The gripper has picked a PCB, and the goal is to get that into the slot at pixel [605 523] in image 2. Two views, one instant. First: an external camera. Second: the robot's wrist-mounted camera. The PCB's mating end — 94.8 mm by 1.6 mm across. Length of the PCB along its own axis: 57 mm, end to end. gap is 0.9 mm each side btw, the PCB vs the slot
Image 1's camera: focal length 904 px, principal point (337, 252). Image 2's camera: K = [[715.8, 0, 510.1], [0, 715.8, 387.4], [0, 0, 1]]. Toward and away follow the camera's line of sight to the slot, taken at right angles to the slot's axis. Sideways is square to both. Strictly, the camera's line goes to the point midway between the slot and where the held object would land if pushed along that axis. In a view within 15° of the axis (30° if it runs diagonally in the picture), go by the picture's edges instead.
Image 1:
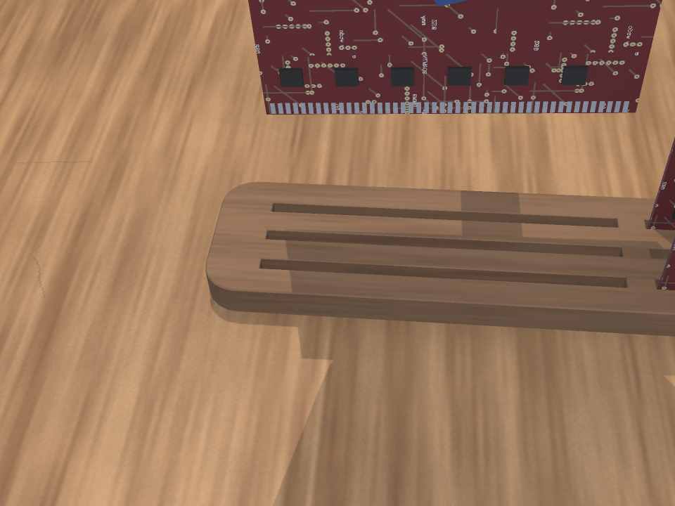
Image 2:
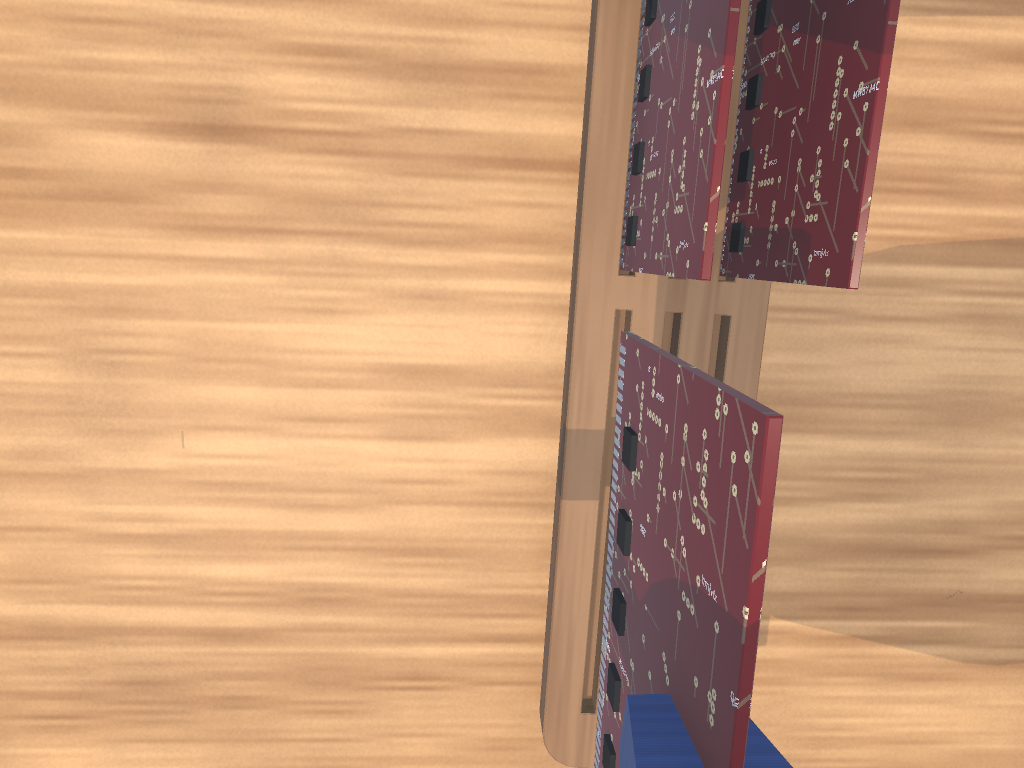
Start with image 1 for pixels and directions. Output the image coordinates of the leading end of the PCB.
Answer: (447, 112)
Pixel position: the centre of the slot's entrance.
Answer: (442, 214)
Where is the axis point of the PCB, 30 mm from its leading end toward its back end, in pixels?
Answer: (450, 13)
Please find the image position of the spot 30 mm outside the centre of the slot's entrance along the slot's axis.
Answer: (447, 131)
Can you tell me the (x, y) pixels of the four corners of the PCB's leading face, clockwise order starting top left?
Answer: (276, 111), (624, 109), (625, 113), (275, 115)
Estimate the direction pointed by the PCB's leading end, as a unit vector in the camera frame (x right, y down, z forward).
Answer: [0.07, 0.66, 0.75]
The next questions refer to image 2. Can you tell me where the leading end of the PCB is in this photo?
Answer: (609, 588)
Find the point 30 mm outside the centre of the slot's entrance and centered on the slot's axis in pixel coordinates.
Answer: (635, 583)
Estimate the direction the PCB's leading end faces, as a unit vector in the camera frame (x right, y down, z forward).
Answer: [-0.08, -0.21, 0.97]
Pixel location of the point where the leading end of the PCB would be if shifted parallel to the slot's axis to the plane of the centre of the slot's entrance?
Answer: (582, 523)
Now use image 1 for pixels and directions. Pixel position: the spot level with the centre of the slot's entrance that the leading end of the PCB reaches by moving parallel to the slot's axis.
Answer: (441, 201)
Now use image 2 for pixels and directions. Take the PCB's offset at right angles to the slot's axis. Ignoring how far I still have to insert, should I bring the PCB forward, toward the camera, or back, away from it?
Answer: I should bring it back.
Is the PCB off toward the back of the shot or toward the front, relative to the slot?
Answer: Toward the front
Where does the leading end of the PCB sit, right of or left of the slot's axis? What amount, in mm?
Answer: left, 4.8 mm
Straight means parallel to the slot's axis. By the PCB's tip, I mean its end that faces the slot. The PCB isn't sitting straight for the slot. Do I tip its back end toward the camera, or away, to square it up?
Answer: Toward
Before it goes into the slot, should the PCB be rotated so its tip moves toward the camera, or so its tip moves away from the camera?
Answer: It should be rotated so its tip moves away from the camera.
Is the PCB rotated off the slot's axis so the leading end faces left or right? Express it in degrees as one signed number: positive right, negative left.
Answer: -1
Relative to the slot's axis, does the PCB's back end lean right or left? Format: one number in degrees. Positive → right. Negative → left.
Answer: 1
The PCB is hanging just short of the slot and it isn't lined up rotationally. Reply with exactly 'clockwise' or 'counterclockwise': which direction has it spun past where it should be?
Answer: counterclockwise
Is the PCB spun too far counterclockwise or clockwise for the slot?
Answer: Counterclockwise
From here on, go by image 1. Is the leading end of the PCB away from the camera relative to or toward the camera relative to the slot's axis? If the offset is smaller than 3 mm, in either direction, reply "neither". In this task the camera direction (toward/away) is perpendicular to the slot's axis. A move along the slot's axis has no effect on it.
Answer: away
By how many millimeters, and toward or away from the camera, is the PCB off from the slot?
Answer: 5.3 mm away from the camera.
